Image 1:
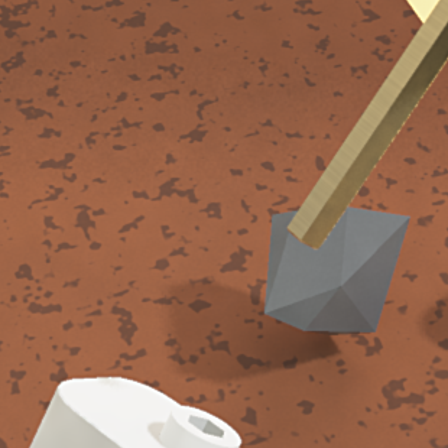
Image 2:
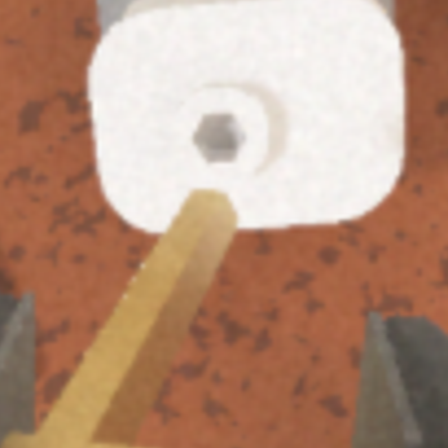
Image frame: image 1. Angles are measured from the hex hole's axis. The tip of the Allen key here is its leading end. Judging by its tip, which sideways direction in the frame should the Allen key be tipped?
Right
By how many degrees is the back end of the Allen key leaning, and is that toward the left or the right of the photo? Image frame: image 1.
7°, toward the right.
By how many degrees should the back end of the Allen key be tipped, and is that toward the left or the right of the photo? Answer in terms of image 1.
7°, toward the left.
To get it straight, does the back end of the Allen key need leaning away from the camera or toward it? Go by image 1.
Away from the camera
